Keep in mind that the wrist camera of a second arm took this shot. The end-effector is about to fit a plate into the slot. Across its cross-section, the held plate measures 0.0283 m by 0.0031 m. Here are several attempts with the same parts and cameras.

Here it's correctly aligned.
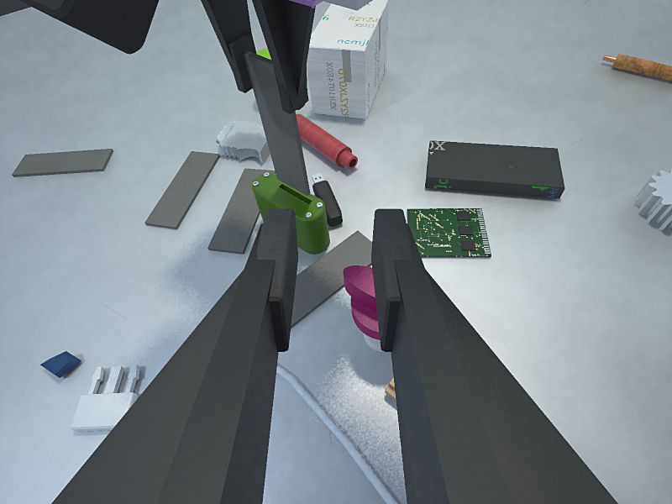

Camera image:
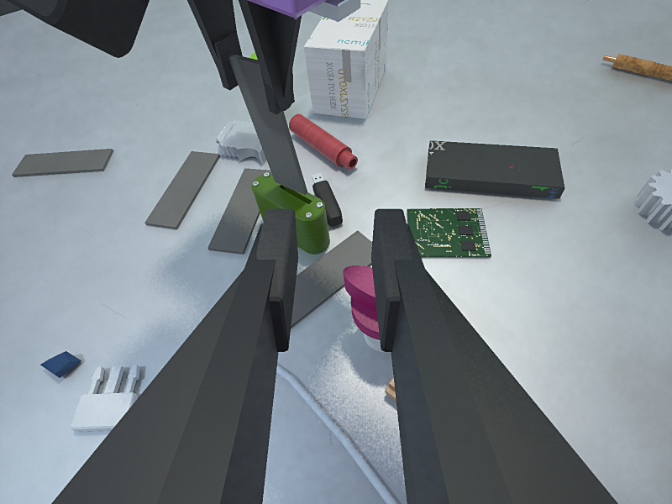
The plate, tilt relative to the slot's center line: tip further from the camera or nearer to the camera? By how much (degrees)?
Nearer, 4.0°
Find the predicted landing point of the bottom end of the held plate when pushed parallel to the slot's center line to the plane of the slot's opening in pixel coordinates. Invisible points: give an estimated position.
(292, 192)
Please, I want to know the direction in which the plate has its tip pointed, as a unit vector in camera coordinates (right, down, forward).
[0.17, 0.62, 0.77]

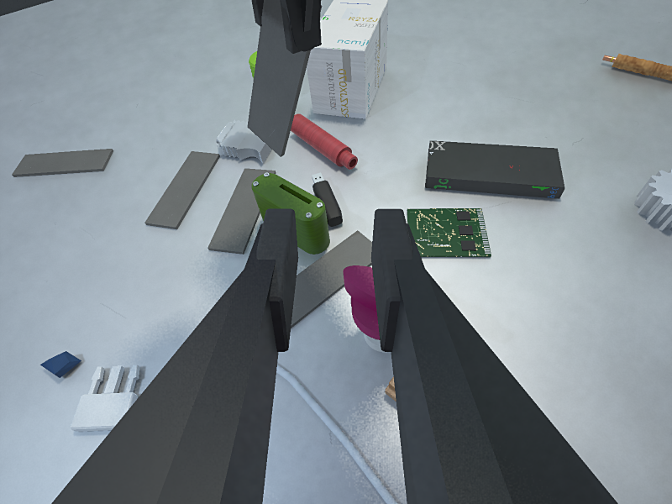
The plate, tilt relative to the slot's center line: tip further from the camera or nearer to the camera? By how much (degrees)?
Further, 10.3°
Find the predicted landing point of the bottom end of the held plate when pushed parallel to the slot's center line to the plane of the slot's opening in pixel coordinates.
(280, 196)
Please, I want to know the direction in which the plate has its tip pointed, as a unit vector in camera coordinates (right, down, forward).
[-0.28, 0.49, 0.83]

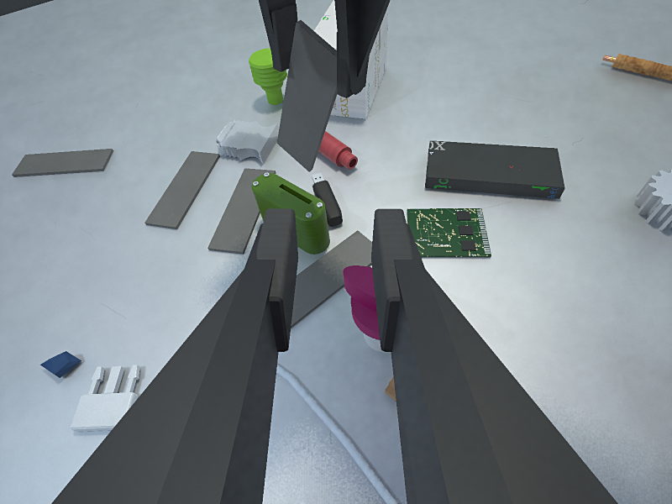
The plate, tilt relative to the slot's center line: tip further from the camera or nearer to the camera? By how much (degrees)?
Further, 18.3°
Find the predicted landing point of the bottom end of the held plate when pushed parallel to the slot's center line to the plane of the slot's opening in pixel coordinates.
(301, 189)
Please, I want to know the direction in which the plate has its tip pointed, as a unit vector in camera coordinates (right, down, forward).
[-0.23, 0.35, 0.91]

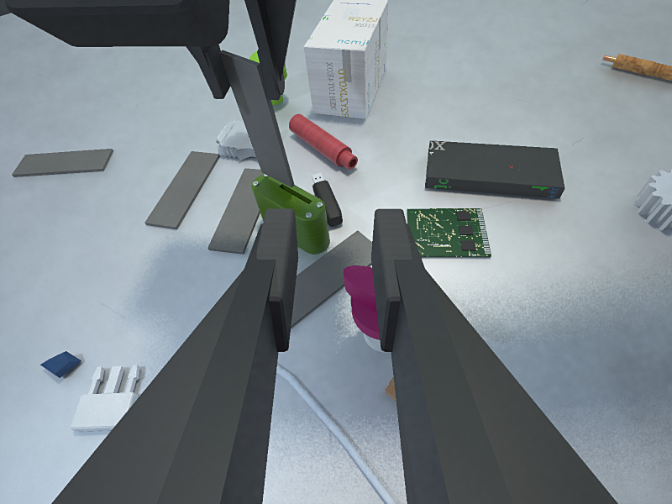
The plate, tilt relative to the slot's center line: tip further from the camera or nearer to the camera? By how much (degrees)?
Further, 1.4°
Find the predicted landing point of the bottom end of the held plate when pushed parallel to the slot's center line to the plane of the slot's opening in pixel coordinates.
(279, 184)
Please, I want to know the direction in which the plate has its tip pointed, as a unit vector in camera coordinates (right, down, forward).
[0.11, 0.56, 0.82]
